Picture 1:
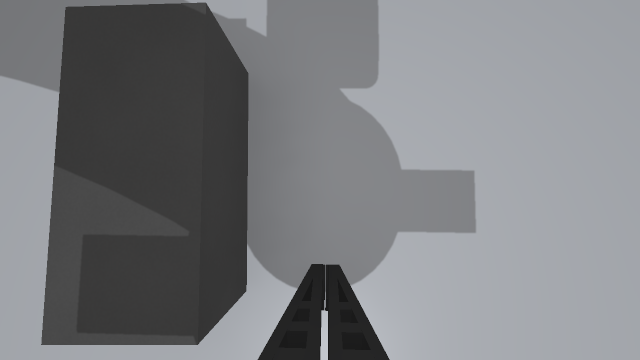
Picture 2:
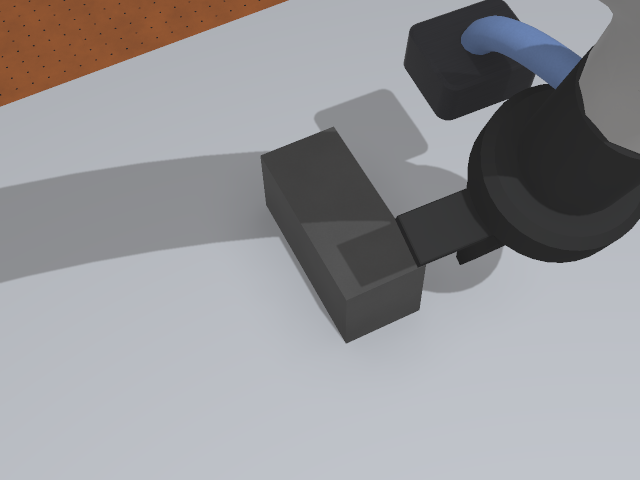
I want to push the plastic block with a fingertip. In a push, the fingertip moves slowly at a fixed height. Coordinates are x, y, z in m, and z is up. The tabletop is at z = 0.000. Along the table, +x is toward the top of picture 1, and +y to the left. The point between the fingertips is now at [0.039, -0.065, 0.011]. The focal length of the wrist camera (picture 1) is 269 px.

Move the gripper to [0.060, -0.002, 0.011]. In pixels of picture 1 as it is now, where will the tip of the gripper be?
[169, 216]

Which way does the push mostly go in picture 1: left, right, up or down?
left

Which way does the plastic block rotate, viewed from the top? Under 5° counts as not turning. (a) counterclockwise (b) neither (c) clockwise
c

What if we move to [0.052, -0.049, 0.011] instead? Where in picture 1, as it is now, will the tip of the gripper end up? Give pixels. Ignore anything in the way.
[284, 237]

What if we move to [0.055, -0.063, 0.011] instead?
[320, 228]
